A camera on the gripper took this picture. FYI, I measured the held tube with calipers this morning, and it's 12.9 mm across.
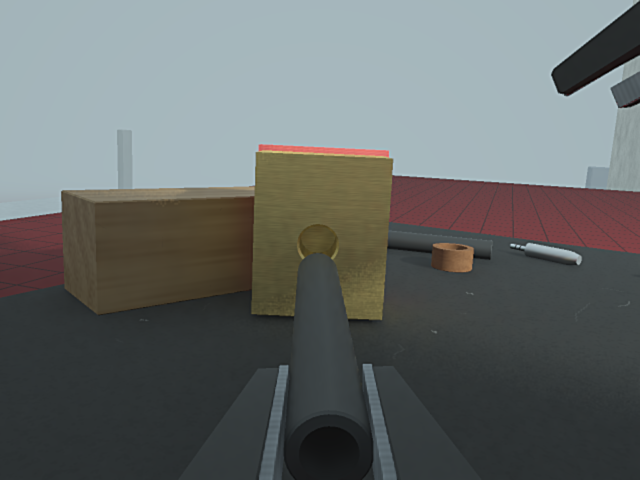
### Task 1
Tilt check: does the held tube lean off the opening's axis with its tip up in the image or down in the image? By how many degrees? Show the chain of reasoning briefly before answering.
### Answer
Tip at (317, 272)
50 mm back along its center line: (321, 326)
If it were straight, that would be at (317, 323)
The difference has a component of 2.4 px down in the image
At about 4.09 px/mm, that's 2.4 / 4.09 = 0.6 mm
Its tail end leans asin(0.6 / 50) = 1° that way, so its tip points up in the image
Final answer: Up, 1°
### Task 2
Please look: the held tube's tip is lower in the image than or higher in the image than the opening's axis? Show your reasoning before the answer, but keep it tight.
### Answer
Tip at (317, 272), opening at (318, 244)
Gap along the axis ≈ 41.4 mm
Pushed straight in, it lands at (317, 247)
Its miss has a component of 2.8 px down in the image
Scale that way ≈ 2.46 px/mm
Offset = 2.8 / 2.46 = 1.1 mm
Final answer: Lower
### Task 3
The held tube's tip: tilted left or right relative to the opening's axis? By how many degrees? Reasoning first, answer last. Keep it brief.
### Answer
Tip at (317, 272)
50 mm back along its center line: (321, 326)
If it were straight, that would be at (317, 323)
The difference has a component of 3.6 px right
At about 4.28 px/mm, that's 3.6 / 4.28 = 0.8 mm
Its tail end leans asin(0.8 / 50) = 1° that way, so its tip points left
Final answer: Left, 1°
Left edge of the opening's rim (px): (299, 244)
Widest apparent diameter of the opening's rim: 38 px
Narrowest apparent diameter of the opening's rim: 37 px
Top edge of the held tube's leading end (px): (317, 253)
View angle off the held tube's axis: 15°
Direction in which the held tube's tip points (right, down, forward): [-0.02, -0.19, 0.98]
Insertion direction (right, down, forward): [0.00, -0.18, 0.98]
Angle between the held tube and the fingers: 2°
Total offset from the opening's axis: 1.1 mm
